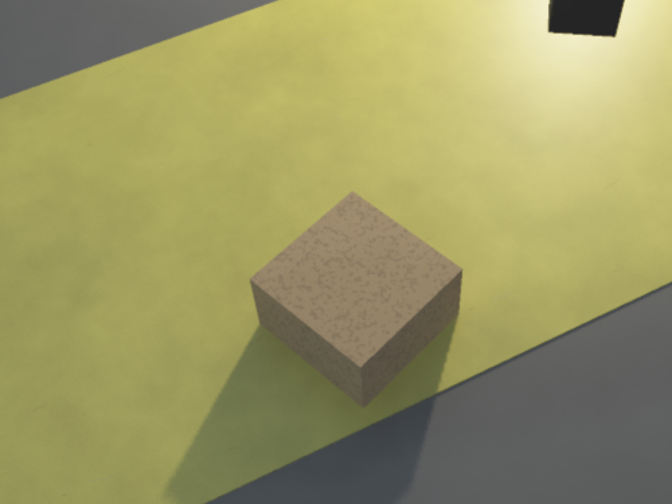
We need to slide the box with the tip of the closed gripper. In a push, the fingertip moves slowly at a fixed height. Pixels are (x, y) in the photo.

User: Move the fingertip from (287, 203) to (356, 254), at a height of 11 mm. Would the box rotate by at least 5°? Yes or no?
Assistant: Yes
